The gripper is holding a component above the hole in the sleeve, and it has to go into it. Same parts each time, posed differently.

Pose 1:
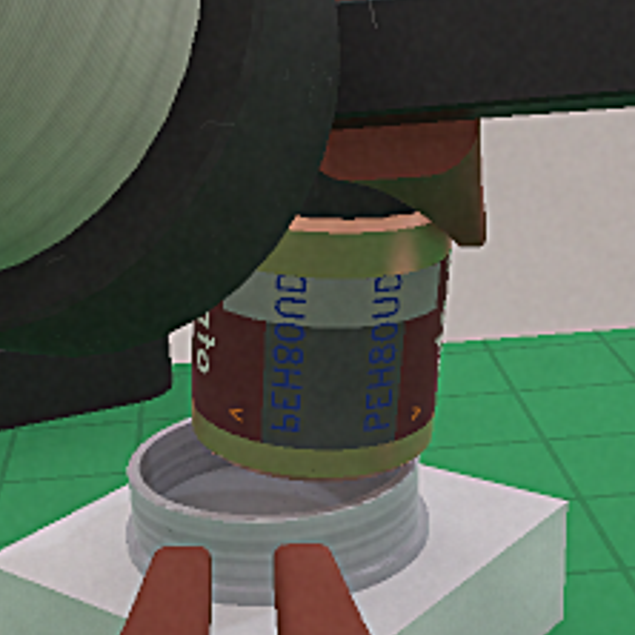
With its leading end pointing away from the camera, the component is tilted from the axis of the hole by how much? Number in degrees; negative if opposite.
2
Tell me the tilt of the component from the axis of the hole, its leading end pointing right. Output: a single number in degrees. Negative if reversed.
-6
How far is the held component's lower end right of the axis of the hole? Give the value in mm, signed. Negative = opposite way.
8.7

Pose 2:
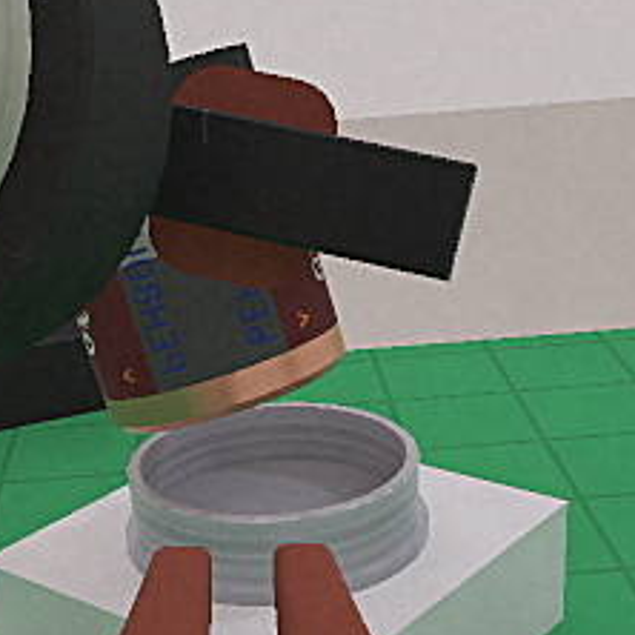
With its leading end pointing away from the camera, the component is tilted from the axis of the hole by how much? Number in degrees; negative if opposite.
-11
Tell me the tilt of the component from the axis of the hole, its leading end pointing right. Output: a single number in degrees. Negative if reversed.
14
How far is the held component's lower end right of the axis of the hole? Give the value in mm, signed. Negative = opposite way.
-7.8

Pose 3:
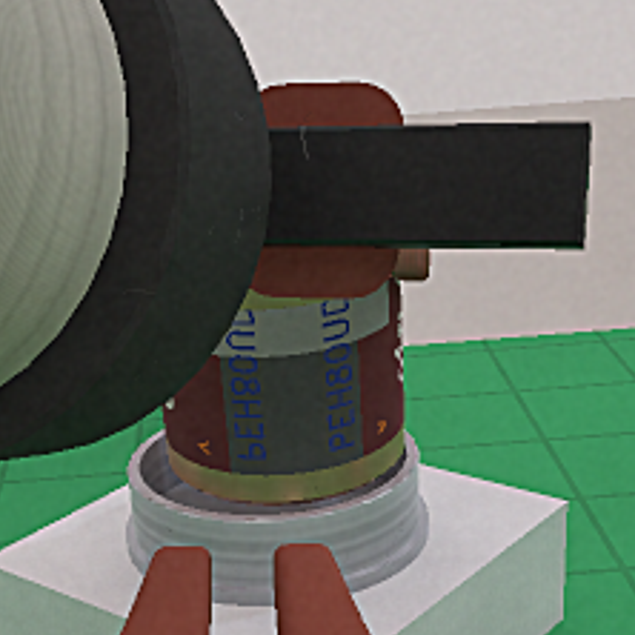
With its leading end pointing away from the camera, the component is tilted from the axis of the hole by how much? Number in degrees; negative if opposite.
3
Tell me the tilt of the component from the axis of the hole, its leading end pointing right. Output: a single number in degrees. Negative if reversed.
1
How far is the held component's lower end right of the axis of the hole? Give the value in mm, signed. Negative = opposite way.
3.2

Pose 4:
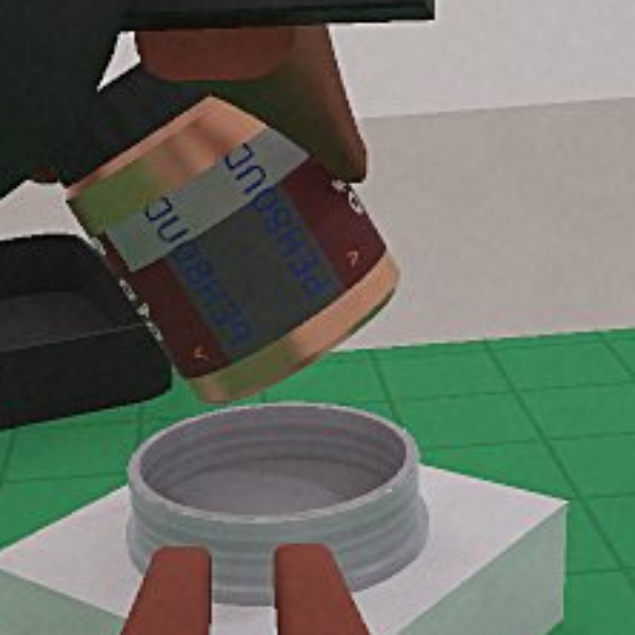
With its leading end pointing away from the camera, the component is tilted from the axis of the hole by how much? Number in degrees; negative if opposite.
-6
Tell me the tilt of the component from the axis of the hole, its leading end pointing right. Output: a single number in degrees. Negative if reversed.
28
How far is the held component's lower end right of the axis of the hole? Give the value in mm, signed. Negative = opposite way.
7.7

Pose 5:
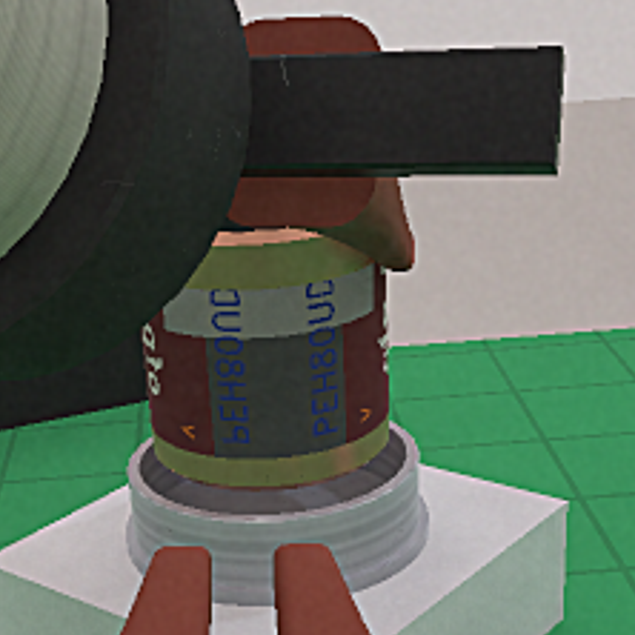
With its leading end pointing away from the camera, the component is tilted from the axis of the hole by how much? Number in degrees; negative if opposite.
0
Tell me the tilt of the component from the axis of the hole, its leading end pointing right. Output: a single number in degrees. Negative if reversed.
0
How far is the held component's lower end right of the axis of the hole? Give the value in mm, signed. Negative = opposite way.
0.0

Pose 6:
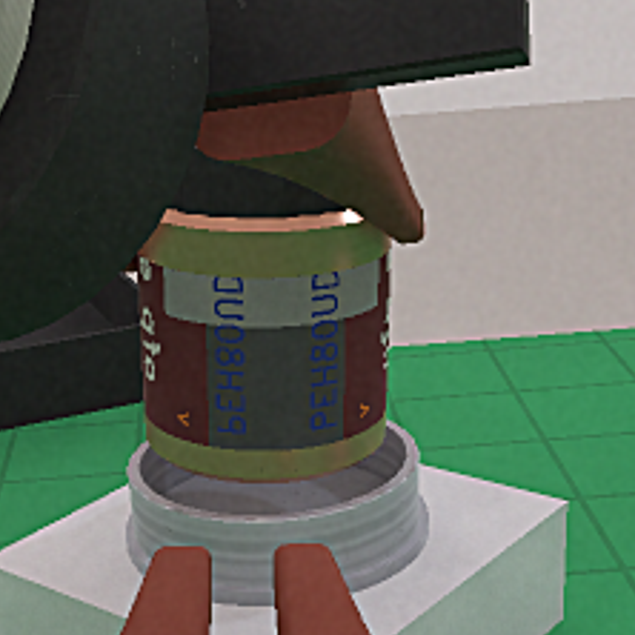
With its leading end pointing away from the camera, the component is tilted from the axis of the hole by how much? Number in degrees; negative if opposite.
0
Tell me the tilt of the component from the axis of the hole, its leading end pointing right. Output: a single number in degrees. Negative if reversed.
-3
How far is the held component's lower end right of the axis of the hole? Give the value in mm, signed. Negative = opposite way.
-1.3

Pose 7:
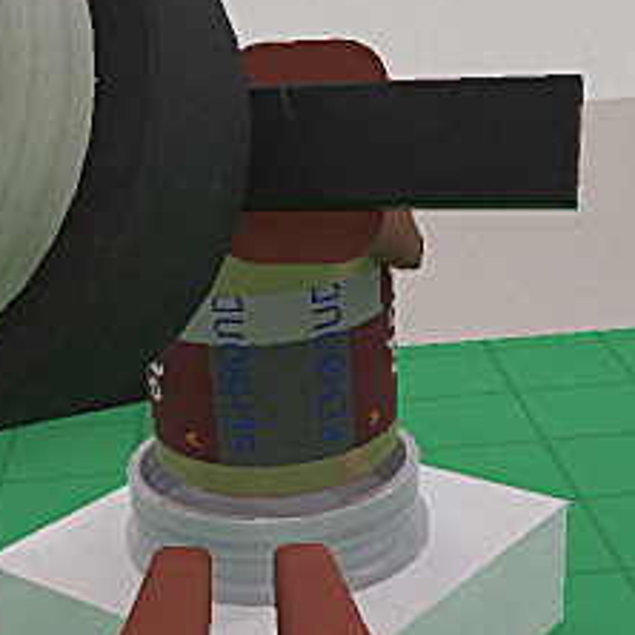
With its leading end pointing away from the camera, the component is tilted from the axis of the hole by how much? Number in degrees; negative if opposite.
2
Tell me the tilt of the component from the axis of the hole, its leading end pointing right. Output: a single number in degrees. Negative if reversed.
1
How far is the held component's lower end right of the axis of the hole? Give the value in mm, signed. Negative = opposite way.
1.3
